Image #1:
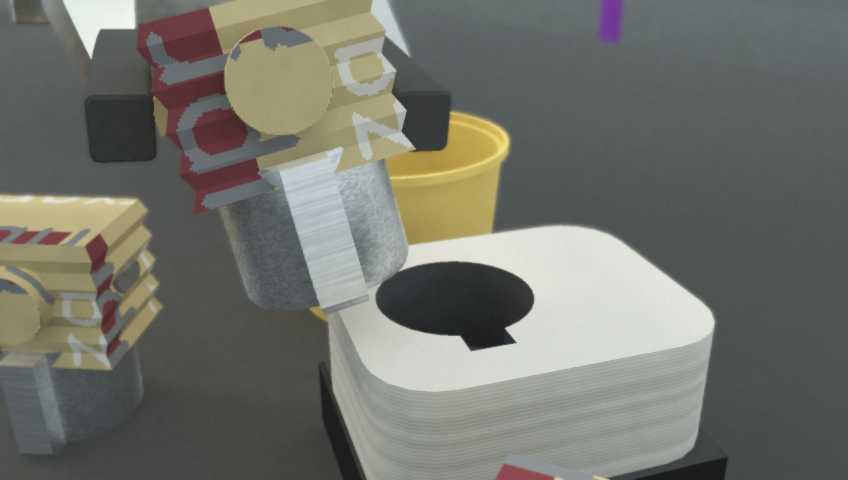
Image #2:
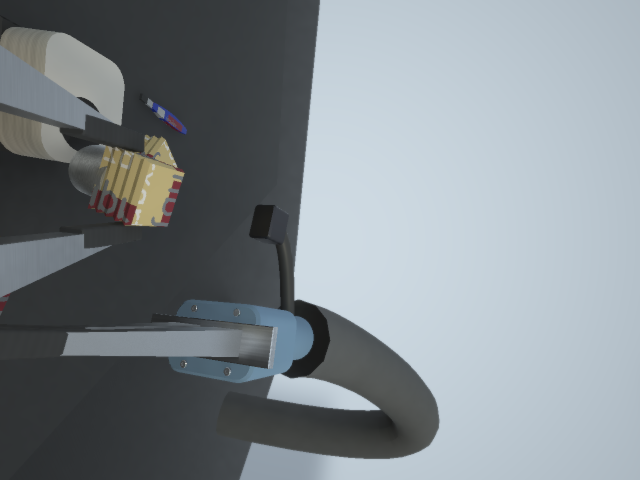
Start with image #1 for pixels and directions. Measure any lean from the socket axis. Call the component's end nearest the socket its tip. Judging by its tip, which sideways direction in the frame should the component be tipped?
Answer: Left
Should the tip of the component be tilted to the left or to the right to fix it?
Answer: The tip should be tilted to the left.
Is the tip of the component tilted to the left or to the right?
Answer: The tip is tilted to the right.
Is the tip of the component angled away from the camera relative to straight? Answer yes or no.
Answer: no
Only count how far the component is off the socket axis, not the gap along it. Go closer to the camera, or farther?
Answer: Farther.
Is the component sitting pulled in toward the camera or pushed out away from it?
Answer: Pulled in toward the camera, 5.6 mm.
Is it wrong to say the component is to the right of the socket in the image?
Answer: Yes
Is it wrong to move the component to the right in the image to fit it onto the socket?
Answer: No
